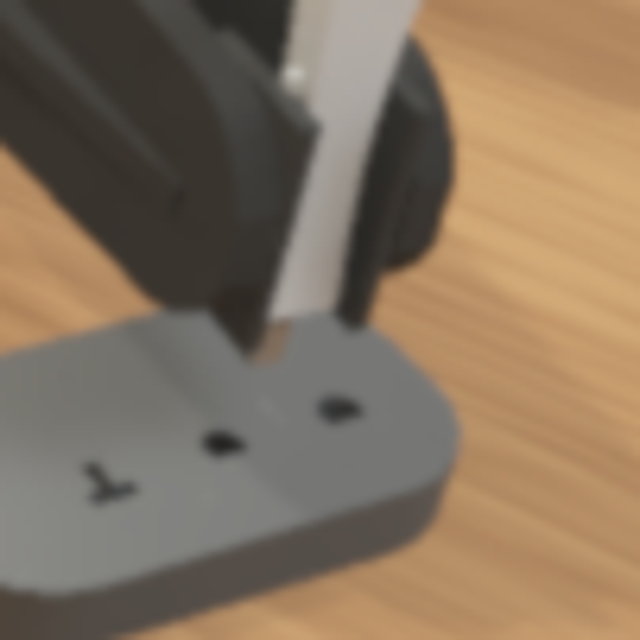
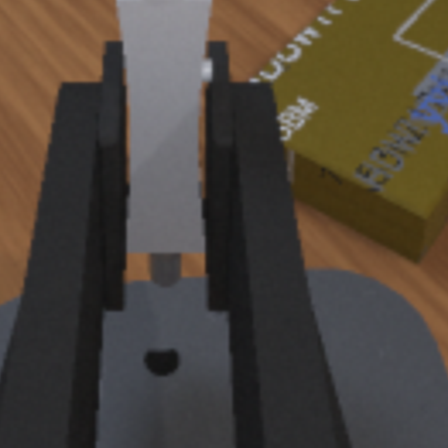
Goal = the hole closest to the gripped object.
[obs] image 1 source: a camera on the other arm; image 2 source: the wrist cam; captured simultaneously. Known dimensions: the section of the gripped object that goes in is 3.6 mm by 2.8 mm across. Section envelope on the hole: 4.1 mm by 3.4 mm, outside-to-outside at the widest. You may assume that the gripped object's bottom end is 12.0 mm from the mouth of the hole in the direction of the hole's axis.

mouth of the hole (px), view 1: [223, 446]
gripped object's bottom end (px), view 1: [260, 357]
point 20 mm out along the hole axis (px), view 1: [271, 270]
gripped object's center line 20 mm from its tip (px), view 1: [311, 170]
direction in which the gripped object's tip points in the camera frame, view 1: [-0.06, 0.78, 0.63]
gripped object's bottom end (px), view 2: [165, 274]
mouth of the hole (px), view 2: [162, 360]
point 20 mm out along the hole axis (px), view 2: [161, 238]
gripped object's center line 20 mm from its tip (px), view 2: [164, 141]
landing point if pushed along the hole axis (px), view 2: [165, 344]
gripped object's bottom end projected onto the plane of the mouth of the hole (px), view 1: [231, 461]
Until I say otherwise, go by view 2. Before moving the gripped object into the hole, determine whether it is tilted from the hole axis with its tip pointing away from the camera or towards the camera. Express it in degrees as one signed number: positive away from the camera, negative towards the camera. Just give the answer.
+1
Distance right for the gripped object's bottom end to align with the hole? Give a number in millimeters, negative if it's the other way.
-0.4
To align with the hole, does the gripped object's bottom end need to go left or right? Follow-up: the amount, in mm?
0.4 mm left
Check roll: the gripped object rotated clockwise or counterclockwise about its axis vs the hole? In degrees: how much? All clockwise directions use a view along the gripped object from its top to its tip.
Hard to tell from this view: somewhere between 21 degrees clockwise and 8 degrees counterclockwise. A closer look or another angle would help.
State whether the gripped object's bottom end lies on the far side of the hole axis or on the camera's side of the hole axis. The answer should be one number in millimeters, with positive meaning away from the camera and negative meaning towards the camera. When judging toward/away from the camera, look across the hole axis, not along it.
+2.1
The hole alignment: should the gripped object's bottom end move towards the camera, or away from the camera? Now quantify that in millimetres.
2.1 mm towards
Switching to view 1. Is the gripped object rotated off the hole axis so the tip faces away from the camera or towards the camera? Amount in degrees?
1 degree towards
